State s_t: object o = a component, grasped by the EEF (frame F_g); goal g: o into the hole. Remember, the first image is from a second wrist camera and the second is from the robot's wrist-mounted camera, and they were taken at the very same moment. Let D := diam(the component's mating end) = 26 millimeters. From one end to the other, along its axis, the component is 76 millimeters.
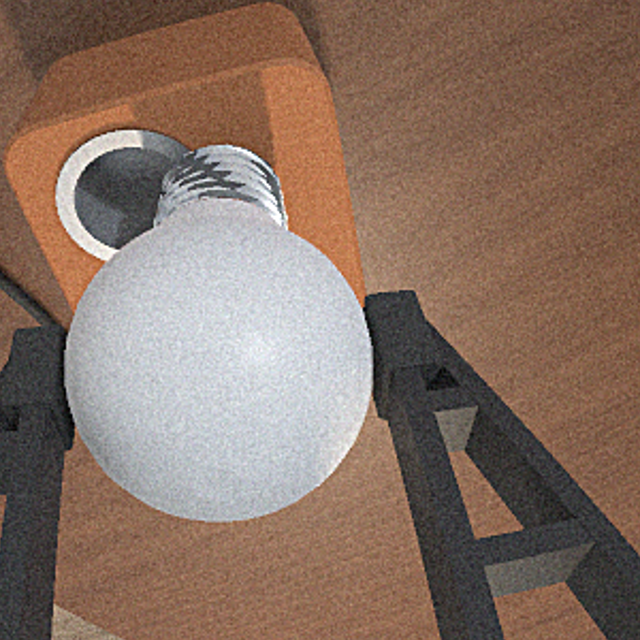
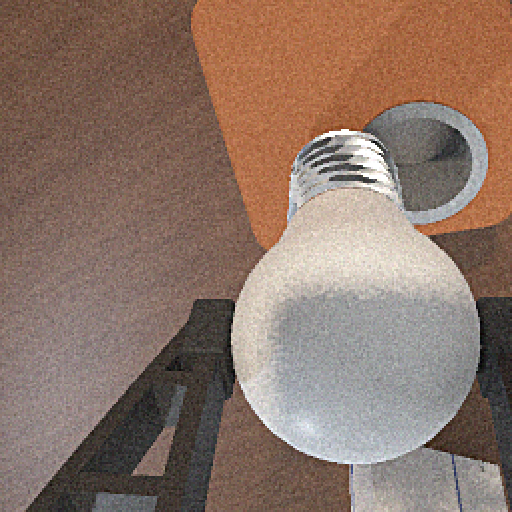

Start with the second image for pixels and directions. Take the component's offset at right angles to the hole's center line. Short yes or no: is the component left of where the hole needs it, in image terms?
Yes

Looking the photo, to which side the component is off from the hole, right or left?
Left

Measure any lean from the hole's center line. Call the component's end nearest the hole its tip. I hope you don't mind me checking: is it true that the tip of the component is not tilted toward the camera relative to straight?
No
